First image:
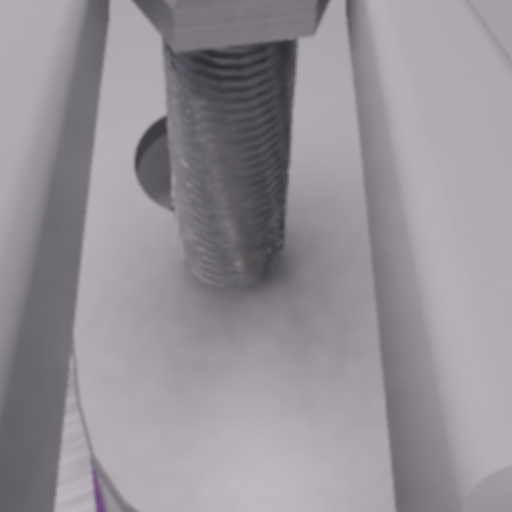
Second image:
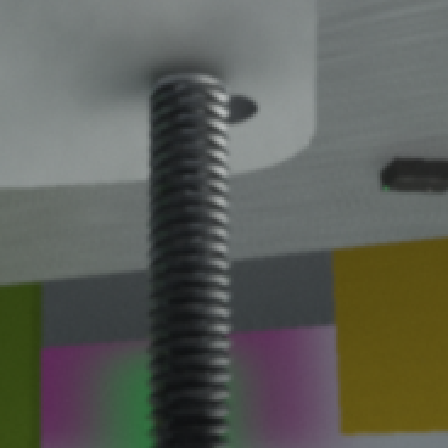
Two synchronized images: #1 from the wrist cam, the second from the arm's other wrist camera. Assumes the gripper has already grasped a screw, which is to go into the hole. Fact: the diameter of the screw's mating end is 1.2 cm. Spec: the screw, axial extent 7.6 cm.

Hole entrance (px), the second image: (216, 110)
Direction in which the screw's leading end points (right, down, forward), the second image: [0.00, -0.98, 0.20]
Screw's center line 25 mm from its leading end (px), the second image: (188, 256)
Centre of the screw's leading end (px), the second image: (188, 90)
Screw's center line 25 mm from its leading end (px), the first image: (230, 150)
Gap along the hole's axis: 1.2 mm
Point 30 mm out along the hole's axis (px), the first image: (180, 35)
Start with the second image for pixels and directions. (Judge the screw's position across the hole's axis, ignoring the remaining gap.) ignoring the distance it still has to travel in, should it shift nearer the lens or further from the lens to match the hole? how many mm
further from the lens, 10.2 mm
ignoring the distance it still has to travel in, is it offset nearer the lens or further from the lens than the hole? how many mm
nearer the lens, 10.2 mm
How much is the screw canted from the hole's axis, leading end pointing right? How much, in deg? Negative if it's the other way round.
+1
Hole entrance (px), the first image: (191, 160)
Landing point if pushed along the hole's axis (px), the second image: (188, 82)
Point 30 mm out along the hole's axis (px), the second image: (221, 298)
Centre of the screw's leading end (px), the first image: (230, 240)
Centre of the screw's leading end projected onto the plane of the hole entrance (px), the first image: (230, 244)
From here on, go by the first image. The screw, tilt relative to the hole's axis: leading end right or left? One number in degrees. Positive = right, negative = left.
-1
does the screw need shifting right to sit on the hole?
no
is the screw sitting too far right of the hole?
yes
